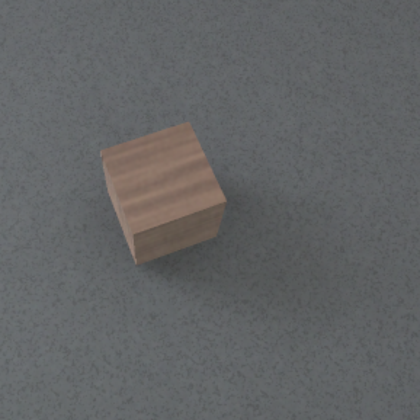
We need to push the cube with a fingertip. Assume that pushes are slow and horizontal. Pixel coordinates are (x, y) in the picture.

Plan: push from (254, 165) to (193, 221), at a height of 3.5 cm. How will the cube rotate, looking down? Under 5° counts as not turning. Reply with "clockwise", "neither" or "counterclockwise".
clockwise
